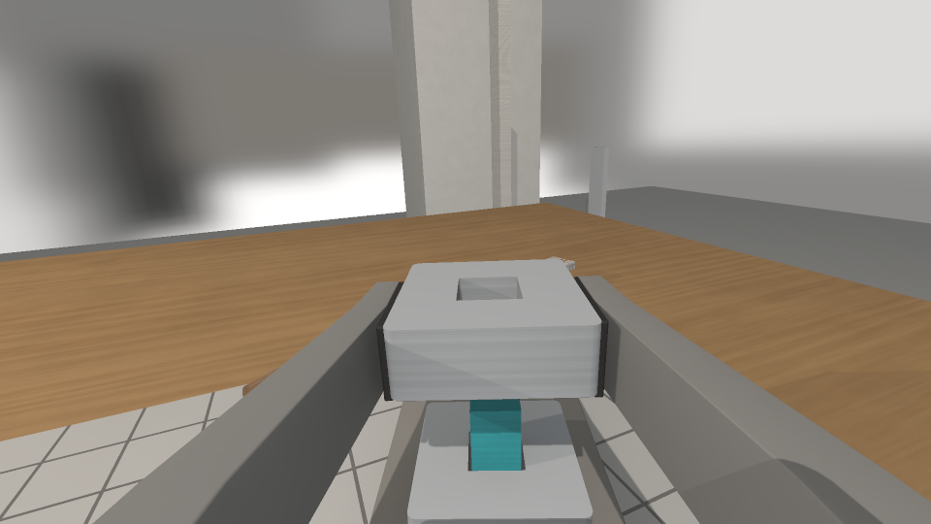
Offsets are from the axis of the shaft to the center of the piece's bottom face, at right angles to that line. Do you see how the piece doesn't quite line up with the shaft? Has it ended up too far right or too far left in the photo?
It's ended up too far left.

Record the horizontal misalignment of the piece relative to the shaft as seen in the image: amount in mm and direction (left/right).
1.0 mm left
